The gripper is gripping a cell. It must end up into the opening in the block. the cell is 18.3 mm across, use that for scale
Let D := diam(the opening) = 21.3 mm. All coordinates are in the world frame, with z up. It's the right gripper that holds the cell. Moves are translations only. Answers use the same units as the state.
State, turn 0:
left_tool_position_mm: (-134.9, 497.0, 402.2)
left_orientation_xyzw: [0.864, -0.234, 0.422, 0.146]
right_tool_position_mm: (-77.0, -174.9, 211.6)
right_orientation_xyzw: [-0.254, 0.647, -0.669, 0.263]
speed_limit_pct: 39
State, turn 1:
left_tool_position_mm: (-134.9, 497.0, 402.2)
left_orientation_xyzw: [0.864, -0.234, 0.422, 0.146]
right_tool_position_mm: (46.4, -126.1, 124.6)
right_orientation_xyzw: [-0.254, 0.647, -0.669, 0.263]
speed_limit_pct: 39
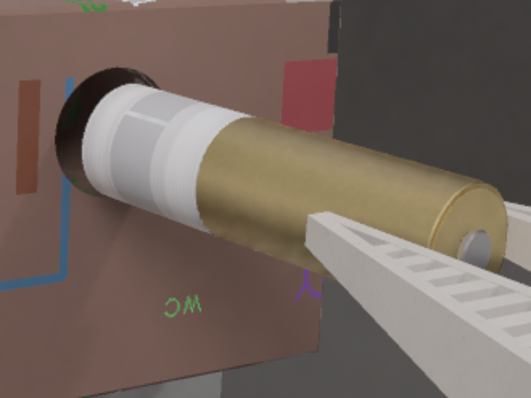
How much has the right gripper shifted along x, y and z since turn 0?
(123.4, 48.8, -87.0)
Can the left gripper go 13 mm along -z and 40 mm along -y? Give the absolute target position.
(-134.9, 457.0, 389.2)
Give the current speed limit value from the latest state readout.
39%
